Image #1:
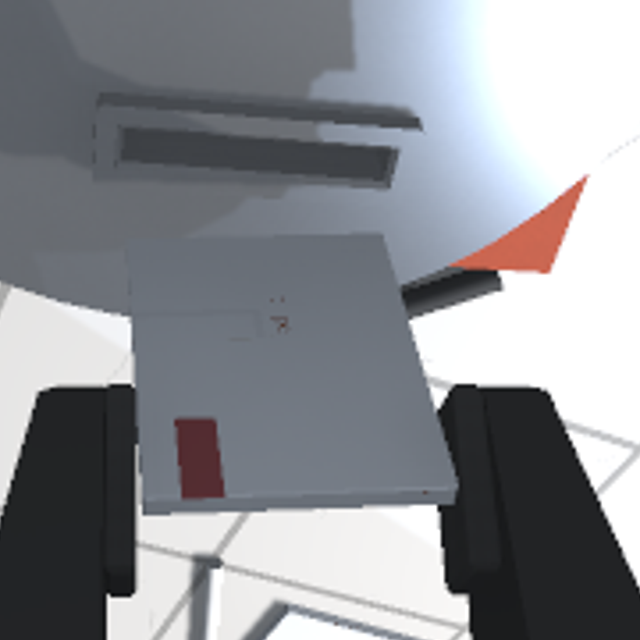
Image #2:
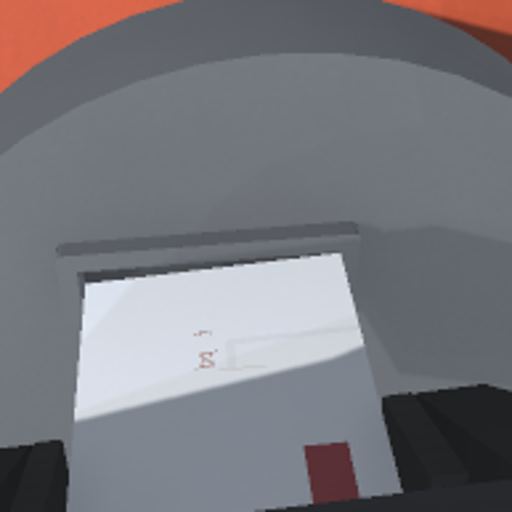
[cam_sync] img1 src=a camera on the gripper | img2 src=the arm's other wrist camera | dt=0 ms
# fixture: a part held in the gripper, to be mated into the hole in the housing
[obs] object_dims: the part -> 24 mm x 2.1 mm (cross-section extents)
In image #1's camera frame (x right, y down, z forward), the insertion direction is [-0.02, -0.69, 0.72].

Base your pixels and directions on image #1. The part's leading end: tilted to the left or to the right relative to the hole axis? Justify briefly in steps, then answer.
Leading end at (254, 243)
30 mm back along its center line: (297, 482)
If it were straight, that would be at (281, 480)
The difference has a component of 15.4 px to the right
At about 13.1 px/mm, that's 15.4 / 13.1 = 1.2 mm
Its rear end leans asin(1.2 / 30) = 2° that way, so its leading end points to the left
Final answer: Left
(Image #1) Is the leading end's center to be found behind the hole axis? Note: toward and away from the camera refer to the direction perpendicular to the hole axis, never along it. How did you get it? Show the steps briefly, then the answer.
Image #1: leading end at (254, 243), hole at (256, 158)
Image #2: leading end at (212, 276), hole at (208, 281)
Let g be the gap along the axis, d the offset away from image #1's camera, and s the offset to the right in image #1
s ≈ -1.2 mm
In image #1 it looks 7.8 mm out along the axis: 0.55 g + 0.84 d + 0.01 s = 7.8
In image #2 it looks -0.4 mm out along the axis: 0.6 g - 0.79 d + 0.12 s = -0.4
Solving: g = 6.3 mm, d = 5.1 mm
Final answer: Yes
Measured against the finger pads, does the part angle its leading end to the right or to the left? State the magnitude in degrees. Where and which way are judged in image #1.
Left, 2°
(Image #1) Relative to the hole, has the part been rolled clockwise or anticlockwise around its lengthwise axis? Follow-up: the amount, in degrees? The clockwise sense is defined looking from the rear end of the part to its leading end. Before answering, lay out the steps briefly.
Across its leading end, its midline runs from (126, 246) to (380, 240)
Matched to the hole, that would run from (126, 237) to (378, 249)
So it's rolled about 5° anticlockwise
Final answer: Anticlockwise, 5°
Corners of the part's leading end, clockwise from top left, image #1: (126, 237), (382, 231), (379, 249), (126, 255)
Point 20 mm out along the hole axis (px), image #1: (273, 291)
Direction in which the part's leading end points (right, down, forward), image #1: [-0.07, -0.70, 0.72]
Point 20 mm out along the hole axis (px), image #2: (228, 418)
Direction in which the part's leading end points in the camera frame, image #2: [0.01, -0.68, 0.73]
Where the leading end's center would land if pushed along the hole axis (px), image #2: (206, 238)
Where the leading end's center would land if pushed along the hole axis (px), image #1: (249, 204)
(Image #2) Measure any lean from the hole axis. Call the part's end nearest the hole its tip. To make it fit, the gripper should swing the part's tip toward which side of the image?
Left
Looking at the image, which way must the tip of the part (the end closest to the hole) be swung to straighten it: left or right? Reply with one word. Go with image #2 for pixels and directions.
left
